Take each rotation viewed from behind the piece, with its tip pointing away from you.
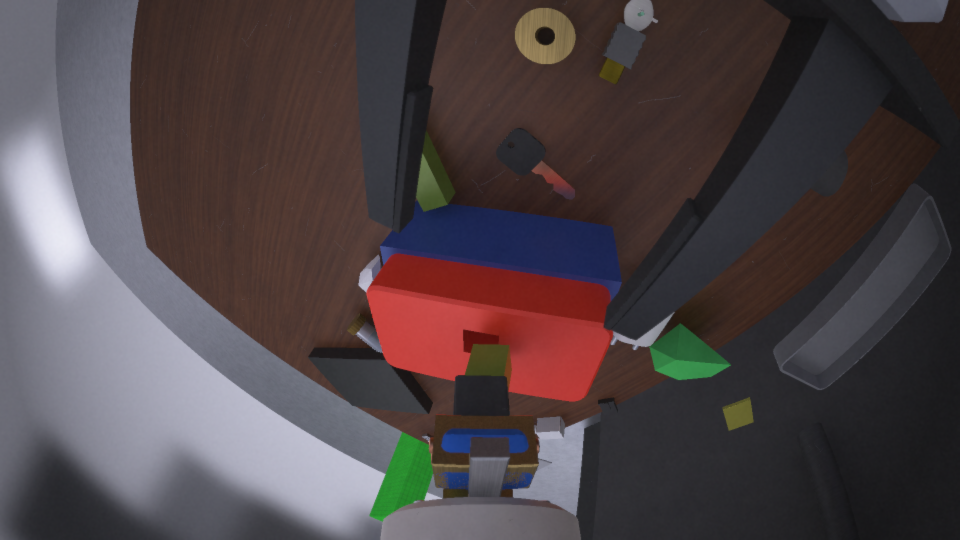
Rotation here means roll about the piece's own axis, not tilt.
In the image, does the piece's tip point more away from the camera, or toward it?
Away
